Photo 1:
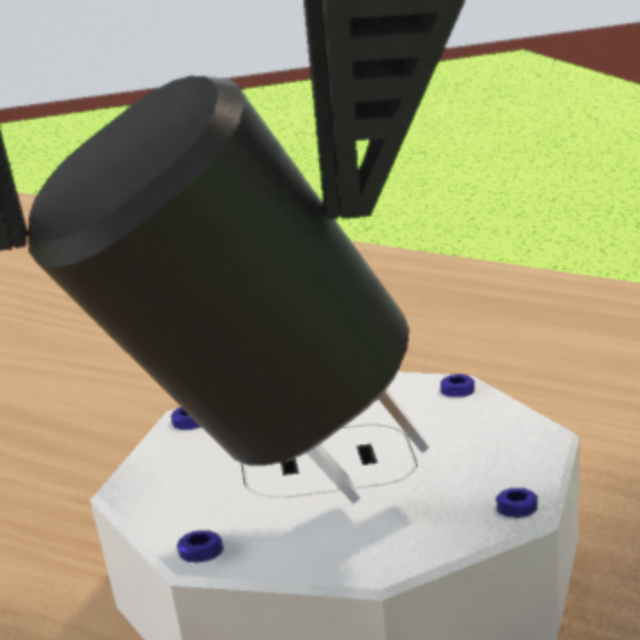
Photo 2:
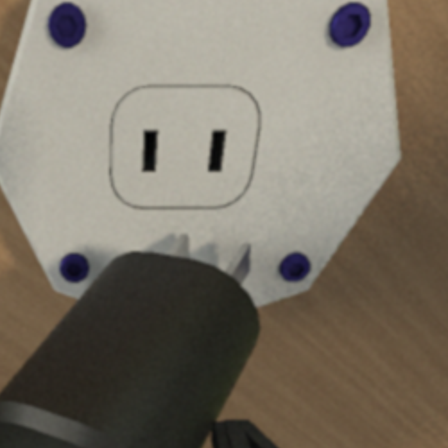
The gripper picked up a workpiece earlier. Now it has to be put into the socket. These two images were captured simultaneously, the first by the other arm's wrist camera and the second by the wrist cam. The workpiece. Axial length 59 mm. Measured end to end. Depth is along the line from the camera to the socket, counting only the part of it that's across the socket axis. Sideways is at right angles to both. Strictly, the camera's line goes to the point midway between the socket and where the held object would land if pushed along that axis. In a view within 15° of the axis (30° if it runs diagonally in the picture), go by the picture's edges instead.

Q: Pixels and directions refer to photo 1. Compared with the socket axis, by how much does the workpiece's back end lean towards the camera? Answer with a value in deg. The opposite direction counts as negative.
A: 17

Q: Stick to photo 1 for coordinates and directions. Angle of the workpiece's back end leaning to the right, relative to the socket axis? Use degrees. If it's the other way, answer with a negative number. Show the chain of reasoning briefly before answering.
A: Tip at [386, 465]
50 mm back along its center line: [171, 214]
If it were straight, that would be at [355, 112]
The difference has a component of 191.5 px to the left
At about 8.24 px/mm, that's 191.5 / 8.24 = 23.2 mm
Its back end leans asin(23.2 / 50) = 28° that way, so its tip points to the right
=> -28

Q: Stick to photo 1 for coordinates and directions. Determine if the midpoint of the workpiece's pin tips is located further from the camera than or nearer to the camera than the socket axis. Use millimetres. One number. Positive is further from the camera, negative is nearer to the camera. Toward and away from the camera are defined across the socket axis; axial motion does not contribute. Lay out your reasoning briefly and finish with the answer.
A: Photo 1: tip at [386, 465], socket at [328, 459]
Photo 2: tip at [216, 251], socket at [183, 151]
Let g be the gap along the axis, d the offset away from photo 1's camera, and s the offset to the right in photo 1
s ≈ 8.8 mm
In photo 1 it looks -1.8 mm out along the axis: 0.89 g + 0.45 d - 0.01 s = -1.8
In photo 2 it looks 19.7 mm out along the axis: 0.29 g - 0.8 d + 0.52 s = 19.7
Solving: g = 6.5 mm, d = -16.6 mm
=> -16.6

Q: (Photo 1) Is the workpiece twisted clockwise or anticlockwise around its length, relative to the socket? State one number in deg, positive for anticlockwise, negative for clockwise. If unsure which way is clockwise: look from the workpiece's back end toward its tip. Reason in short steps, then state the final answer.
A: Across its tip, its midline runs from [348, 493] to [424, 437]
Matched to the socket, that would run from [346, 490] to [425, 441]
So it's rolled about 7° anticlockwise
=> 7

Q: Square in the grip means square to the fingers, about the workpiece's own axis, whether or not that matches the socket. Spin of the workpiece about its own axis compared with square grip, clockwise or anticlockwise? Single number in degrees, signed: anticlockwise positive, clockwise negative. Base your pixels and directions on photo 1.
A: 10
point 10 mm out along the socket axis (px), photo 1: [321, 402]
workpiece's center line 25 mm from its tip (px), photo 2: [162, 329]
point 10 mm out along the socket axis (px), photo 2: [190, 167]
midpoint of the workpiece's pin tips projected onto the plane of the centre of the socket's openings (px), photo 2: [210, 238]
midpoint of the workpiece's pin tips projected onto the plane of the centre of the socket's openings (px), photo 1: [389, 503]
